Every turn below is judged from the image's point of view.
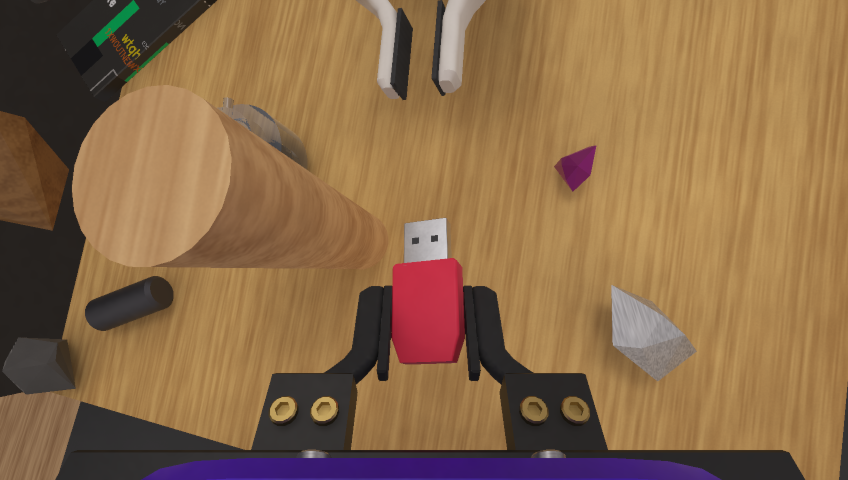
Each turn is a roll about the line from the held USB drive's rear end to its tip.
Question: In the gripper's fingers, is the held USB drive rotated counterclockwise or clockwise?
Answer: Counterclockwise
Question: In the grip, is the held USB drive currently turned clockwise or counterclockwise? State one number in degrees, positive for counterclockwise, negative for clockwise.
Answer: 18
